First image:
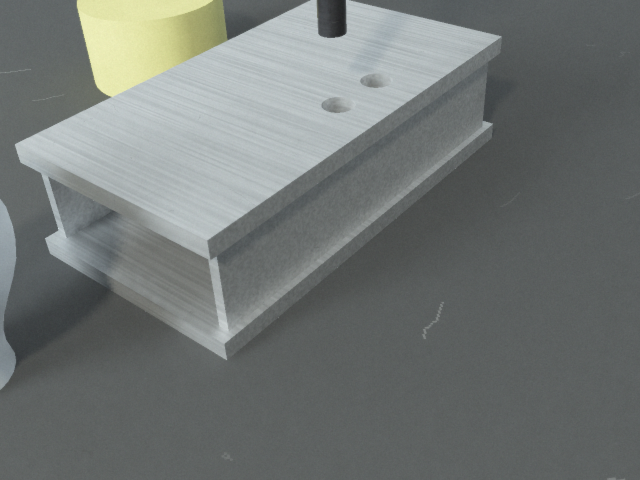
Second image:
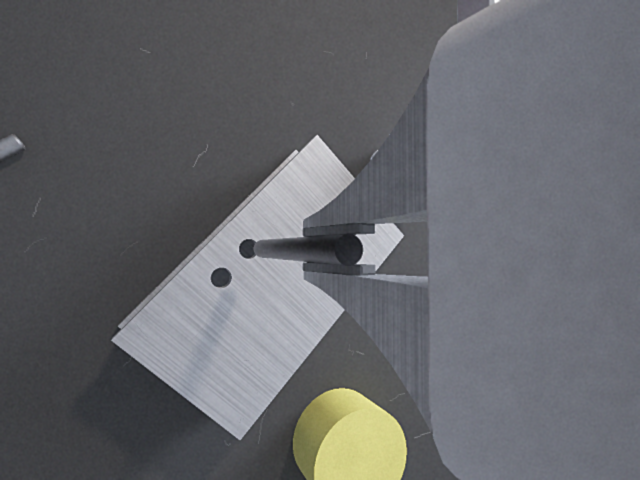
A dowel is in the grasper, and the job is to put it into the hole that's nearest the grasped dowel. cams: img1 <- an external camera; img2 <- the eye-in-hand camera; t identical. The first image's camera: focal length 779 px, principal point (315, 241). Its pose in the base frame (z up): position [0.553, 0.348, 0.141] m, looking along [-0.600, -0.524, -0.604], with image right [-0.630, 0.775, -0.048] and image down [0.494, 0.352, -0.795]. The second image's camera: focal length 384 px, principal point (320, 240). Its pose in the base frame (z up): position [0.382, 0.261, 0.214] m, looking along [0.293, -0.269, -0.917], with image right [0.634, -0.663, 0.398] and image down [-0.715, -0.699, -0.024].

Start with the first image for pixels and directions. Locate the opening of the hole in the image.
(338, 104)
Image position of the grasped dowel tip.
(332, 32)
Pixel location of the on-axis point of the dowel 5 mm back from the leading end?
(331, 12)
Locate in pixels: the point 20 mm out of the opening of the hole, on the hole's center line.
(335, 31)
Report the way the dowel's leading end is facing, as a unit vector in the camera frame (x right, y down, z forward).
[0.05, 0.80, 0.60]
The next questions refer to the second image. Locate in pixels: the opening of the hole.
(248, 248)
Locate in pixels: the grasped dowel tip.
(262, 248)
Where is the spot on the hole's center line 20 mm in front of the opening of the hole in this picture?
(260, 248)
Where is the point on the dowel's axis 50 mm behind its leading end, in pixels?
(309, 249)
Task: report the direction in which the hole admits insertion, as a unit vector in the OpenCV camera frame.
[-0.40, 0.02, 0.92]
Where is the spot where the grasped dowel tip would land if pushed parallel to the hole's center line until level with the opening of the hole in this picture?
(250, 248)
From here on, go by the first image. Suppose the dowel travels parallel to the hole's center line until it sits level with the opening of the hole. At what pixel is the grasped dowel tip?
(335, 105)
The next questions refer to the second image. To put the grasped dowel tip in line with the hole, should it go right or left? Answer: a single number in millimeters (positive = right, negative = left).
-1
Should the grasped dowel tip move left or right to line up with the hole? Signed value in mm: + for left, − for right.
1
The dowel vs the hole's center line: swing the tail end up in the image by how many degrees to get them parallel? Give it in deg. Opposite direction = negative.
0
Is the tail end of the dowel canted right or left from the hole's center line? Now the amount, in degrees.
0°
